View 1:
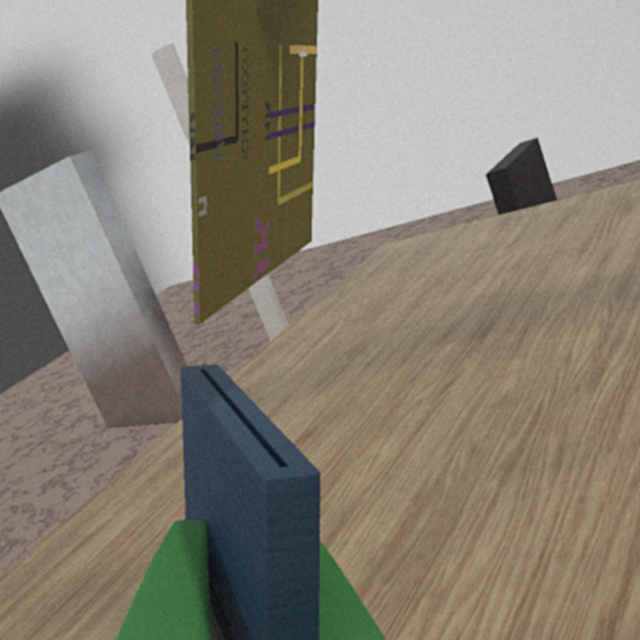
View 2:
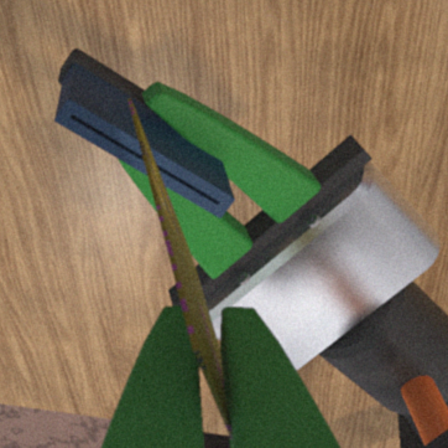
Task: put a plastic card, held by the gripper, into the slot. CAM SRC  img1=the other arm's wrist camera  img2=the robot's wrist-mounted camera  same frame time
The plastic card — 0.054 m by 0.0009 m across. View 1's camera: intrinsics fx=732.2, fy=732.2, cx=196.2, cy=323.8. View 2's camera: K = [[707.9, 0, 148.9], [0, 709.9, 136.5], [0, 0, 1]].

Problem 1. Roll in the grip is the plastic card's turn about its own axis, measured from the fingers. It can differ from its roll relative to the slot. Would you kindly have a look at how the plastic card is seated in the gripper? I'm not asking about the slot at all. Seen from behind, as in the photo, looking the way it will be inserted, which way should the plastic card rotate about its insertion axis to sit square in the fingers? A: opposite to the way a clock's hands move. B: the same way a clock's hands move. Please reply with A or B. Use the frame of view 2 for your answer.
B
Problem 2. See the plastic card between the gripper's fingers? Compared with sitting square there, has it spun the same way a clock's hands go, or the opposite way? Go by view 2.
It has spun the opposite way to a clock's hands, by 18°.
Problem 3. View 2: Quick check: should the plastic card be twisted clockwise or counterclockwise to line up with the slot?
counterclockwise
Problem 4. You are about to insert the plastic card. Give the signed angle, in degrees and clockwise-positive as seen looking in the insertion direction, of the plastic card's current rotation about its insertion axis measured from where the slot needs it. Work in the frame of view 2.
+37°
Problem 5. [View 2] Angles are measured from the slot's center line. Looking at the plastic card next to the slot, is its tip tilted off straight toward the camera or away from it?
Its tip is tilted off toward the camera.
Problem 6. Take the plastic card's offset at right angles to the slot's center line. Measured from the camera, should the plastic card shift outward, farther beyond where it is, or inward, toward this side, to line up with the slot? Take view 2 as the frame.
Outward
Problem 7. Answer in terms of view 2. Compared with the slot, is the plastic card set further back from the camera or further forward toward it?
Further forward
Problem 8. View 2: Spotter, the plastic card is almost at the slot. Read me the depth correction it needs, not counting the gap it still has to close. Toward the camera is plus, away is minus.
-4.5 mm
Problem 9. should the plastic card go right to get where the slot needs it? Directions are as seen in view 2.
no
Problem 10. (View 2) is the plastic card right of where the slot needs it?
yes
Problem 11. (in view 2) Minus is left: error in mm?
3.3 mm
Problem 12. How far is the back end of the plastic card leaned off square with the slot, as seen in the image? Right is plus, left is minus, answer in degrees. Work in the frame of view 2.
5°
